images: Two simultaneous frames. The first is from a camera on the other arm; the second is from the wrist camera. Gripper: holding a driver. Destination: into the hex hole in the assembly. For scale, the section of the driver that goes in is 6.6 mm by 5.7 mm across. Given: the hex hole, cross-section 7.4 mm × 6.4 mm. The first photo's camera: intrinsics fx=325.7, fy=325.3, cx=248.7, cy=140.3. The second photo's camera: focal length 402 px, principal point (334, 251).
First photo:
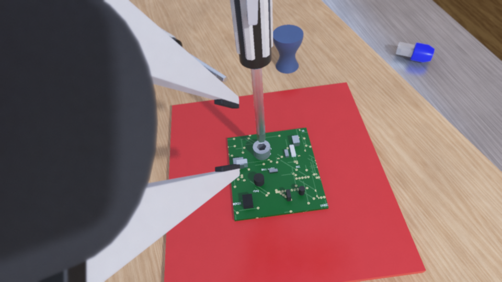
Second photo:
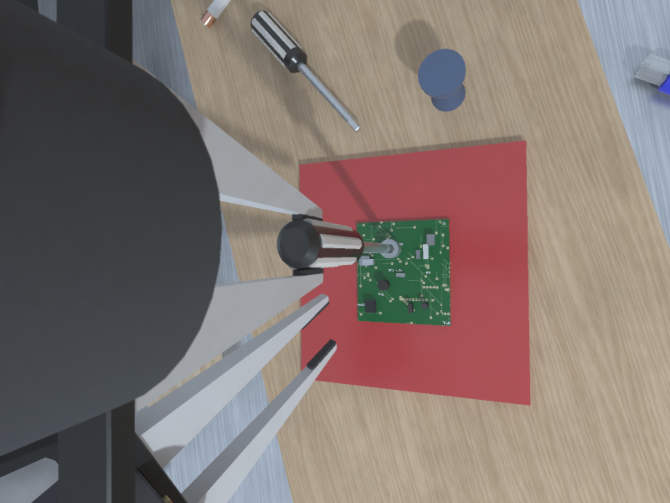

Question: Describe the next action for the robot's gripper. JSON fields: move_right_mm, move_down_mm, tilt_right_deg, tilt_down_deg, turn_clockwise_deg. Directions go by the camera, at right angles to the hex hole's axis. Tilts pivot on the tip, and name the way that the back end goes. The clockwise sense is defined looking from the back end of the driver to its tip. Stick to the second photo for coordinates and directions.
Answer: {"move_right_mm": -0.3, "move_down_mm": 0.0, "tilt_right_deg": 0, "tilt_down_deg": 0, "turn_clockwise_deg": 0}
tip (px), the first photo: (261, 139)
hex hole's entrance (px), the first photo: (261, 146)
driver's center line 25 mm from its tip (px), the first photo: (259, 118)
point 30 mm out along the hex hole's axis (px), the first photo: (259, 122)
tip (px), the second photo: (386, 248)
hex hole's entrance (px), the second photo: (388, 248)
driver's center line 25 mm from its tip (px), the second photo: (375, 248)
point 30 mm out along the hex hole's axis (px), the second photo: (377, 248)
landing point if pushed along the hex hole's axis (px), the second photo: (389, 248)
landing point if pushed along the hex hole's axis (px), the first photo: (261, 146)
